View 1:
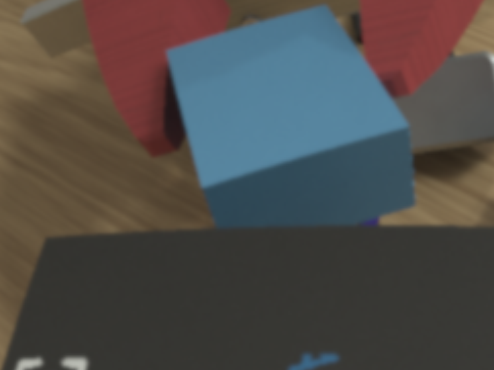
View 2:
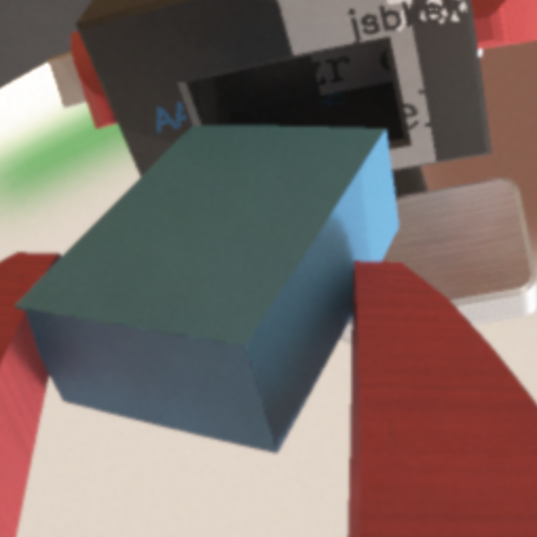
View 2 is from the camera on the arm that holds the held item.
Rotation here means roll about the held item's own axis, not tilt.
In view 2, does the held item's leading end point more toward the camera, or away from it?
Away
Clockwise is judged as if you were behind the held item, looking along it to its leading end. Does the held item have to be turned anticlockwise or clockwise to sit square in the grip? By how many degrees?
Clockwise, 12°
